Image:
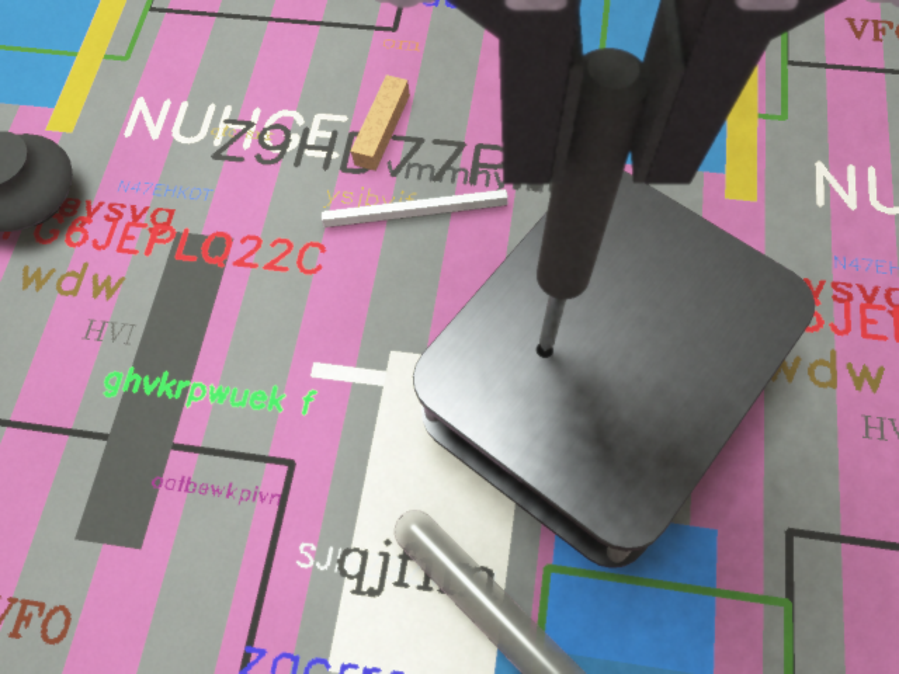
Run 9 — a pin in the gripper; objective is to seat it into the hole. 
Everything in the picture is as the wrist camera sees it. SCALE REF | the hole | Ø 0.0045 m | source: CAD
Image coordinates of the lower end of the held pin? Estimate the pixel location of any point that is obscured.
(544, 350)

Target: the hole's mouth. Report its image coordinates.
(544, 349)

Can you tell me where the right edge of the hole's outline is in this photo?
(553, 351)

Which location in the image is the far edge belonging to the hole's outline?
(545, 341)

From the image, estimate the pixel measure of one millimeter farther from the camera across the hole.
3.7

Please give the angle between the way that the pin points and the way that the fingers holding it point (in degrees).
0 degrees

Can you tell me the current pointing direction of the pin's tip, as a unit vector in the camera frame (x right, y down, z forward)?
[0.00, 0.40, 0.92]

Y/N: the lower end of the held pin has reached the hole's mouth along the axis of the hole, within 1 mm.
Yes

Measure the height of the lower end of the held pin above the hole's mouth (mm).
0.2 mm

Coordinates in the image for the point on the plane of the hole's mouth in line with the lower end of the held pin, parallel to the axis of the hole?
(544, 350)

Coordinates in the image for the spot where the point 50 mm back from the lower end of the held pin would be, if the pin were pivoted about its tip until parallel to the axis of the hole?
(558, 251)

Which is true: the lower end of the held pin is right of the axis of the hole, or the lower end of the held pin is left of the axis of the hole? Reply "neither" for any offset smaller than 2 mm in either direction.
neither

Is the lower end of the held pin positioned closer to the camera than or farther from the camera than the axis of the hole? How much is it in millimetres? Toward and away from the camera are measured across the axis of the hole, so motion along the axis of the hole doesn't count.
Closer, 0.2 mm

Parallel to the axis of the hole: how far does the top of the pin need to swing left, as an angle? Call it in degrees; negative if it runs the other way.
2

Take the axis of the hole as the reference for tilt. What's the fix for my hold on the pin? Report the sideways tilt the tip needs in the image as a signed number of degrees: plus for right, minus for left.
2°

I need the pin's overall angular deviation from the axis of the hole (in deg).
2 degrees
